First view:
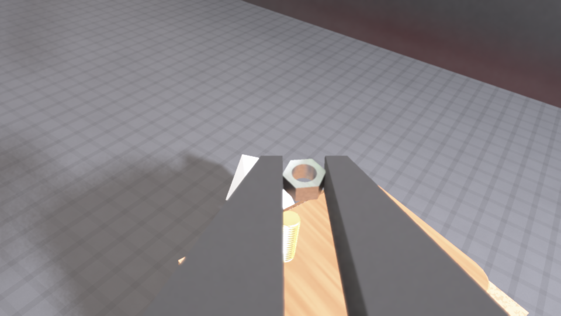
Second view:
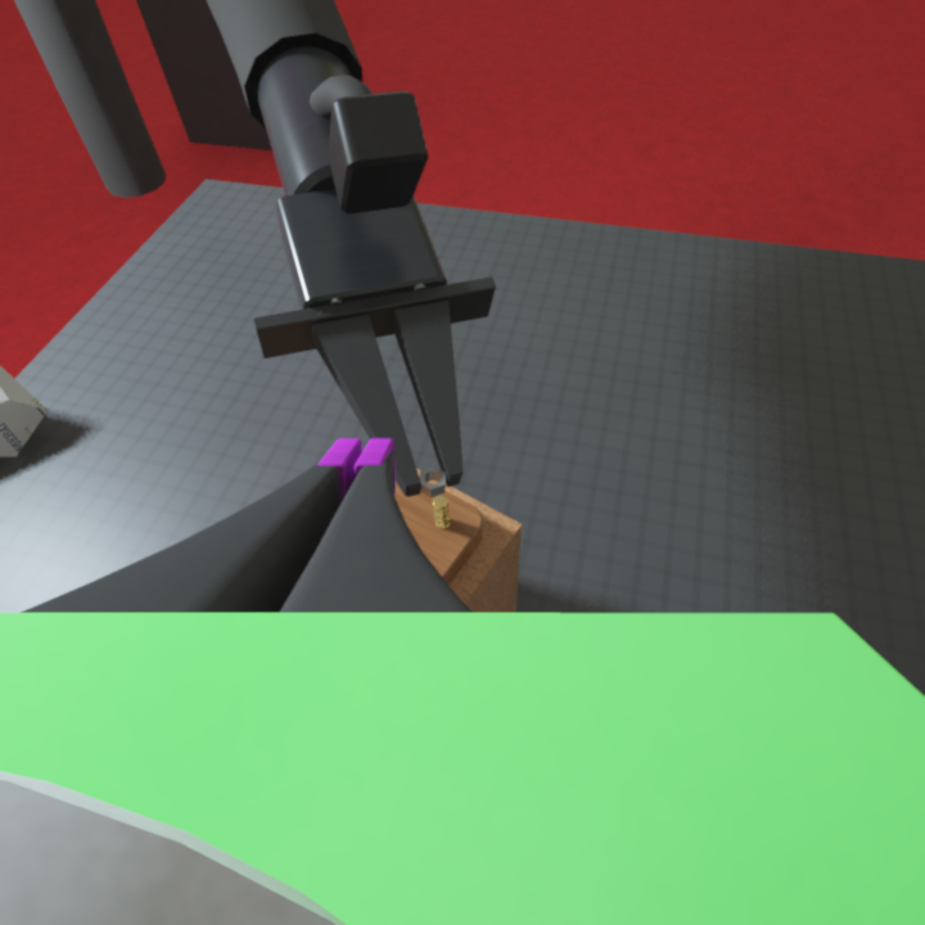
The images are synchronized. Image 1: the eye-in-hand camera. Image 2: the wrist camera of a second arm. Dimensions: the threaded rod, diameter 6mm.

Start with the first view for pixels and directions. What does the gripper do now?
Tilt the gripped nut's rear end 4 degrees right and 5 degrees away from the camera, pivoting on its leading end. Move the gripped nut 2 mm left and 1 mm toward the camera. Then guide it straight on.
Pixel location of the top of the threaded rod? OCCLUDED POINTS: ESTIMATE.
(289, 218)
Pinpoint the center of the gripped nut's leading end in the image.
(303, 186)
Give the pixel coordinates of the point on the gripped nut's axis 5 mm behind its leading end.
(304, 173)
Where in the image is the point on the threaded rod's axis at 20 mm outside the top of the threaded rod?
(298, 161)
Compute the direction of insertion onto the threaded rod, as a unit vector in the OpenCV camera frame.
[-0.09, 0.77, 0.63]
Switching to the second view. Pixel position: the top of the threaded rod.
(440, 501)
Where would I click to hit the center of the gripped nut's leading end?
(432, 487)
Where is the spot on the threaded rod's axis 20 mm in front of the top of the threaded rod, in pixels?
(436, 470)
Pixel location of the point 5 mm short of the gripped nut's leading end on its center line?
(432, 478)
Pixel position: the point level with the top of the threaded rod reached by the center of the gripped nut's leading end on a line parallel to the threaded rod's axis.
(434, 503)
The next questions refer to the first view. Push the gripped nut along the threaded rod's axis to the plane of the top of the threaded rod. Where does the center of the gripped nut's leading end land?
(298, 217)
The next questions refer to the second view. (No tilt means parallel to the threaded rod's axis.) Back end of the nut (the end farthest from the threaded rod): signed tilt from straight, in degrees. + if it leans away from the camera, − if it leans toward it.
5°
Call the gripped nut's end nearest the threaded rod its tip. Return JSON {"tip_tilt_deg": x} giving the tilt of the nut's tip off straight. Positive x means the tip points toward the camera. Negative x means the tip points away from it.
{"tip_tilt_deg": 5}
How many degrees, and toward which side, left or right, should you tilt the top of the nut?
4 degrees, left
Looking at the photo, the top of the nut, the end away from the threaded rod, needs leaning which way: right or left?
left
